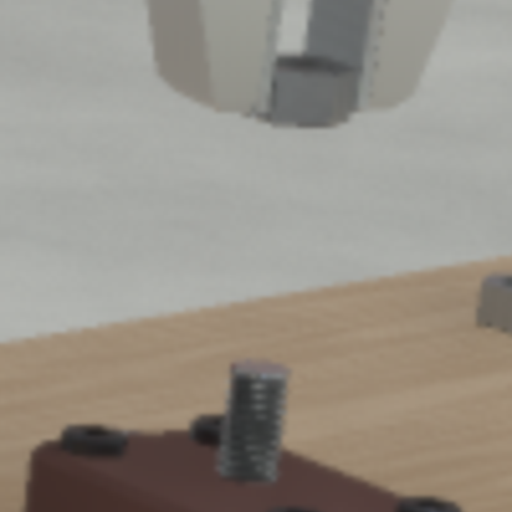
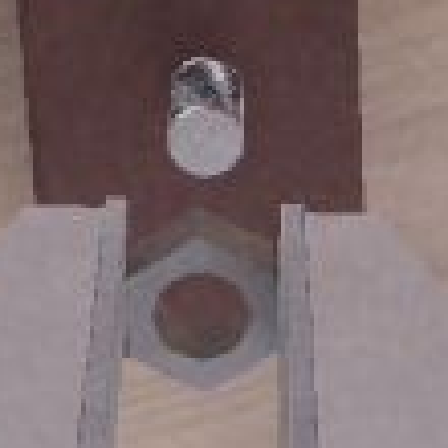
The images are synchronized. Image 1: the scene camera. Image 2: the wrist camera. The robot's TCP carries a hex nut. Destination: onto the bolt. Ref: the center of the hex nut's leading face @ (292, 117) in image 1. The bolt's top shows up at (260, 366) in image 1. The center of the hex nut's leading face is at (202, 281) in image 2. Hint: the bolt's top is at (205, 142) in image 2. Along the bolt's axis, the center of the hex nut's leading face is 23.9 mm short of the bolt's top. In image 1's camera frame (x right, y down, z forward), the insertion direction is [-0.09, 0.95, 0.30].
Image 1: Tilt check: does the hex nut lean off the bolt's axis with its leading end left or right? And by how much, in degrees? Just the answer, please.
0 degrees
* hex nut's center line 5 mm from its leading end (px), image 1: (298, 64)
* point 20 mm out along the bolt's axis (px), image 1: (286, 158)
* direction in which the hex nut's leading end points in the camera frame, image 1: [-0.09, 0.95, 0.30]
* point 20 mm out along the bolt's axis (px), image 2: (202, 256)
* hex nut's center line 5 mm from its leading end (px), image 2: (201, 315)
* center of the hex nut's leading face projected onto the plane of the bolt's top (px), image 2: (205, 142)
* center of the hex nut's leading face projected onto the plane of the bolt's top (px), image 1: (260, 366)
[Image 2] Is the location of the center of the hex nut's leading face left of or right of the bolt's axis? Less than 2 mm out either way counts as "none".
none
